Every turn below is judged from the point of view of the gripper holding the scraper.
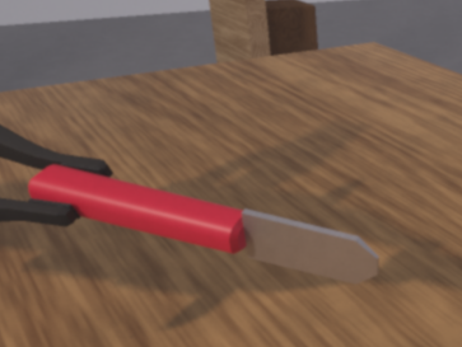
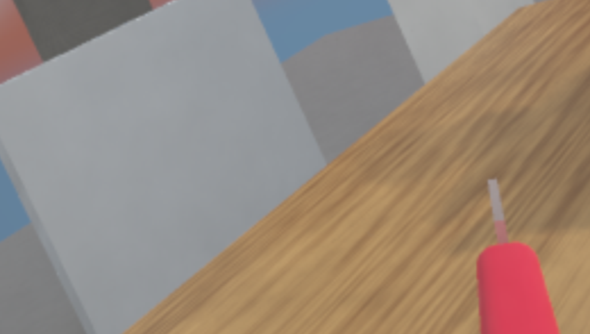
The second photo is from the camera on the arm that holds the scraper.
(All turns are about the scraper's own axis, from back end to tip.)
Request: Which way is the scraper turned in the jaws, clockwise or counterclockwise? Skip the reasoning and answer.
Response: counterclockwise
